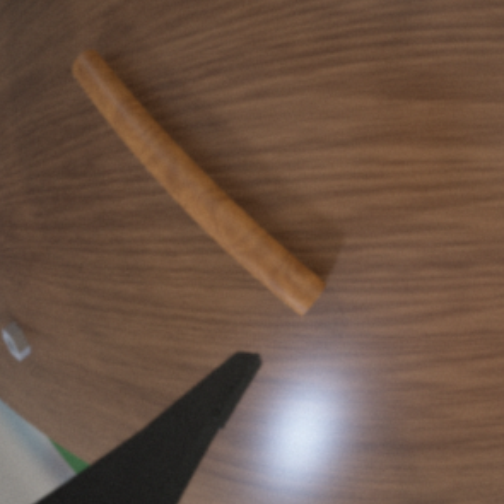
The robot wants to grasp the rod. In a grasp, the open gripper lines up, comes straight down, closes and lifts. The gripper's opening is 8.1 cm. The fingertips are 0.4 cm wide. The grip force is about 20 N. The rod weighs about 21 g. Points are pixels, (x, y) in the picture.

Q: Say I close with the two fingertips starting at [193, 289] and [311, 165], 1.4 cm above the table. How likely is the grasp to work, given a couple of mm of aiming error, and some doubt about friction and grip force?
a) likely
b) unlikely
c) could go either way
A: b
